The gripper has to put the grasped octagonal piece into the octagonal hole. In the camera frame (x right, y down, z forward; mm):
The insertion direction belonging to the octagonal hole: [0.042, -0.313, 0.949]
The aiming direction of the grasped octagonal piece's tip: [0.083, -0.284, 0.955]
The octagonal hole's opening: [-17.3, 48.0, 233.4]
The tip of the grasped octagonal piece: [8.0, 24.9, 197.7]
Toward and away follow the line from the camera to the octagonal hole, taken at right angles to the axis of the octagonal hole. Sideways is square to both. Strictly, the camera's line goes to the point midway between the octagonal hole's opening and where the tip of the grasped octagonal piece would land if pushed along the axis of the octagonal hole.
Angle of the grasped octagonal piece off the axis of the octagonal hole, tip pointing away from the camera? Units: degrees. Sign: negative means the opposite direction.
1

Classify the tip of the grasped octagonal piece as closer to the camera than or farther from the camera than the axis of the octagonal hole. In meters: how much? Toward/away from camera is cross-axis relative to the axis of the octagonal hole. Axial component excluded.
0.0361 m closer

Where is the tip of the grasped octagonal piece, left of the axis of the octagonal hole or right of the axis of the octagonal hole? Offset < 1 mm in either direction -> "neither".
right

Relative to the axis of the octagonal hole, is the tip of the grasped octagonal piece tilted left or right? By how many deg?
3° right
